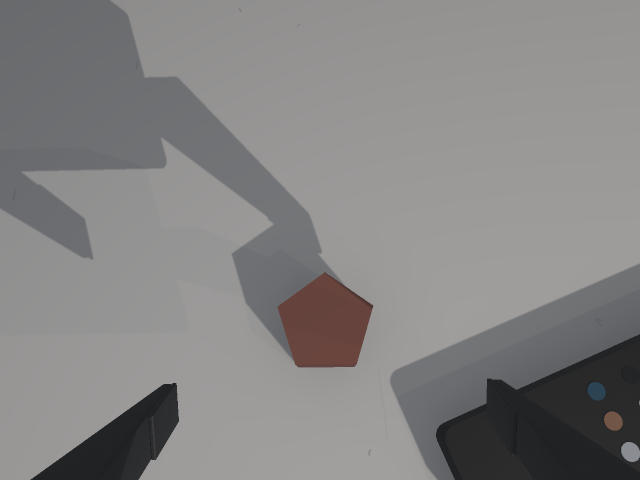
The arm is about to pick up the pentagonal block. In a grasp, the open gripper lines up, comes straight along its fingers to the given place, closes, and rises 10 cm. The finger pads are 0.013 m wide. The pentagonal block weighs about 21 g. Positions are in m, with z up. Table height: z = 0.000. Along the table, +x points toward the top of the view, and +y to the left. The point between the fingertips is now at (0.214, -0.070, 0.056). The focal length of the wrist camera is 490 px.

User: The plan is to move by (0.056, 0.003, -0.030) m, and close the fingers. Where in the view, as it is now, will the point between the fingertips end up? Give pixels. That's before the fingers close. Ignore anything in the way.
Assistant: (322, 258)

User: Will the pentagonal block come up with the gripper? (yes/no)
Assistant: no
